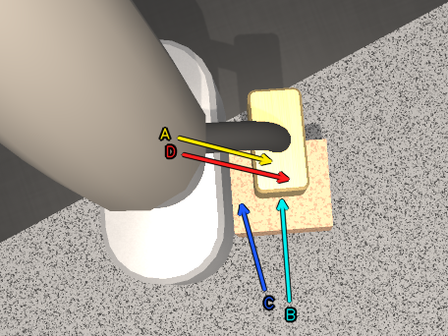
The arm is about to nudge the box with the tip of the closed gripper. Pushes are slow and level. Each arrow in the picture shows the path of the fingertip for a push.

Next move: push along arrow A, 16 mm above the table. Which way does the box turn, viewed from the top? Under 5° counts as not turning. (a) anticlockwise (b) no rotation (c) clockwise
c

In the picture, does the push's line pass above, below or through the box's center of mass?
Above it

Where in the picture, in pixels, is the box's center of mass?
(281, 189)

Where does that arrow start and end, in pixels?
From (178, 137) to (269, 161)
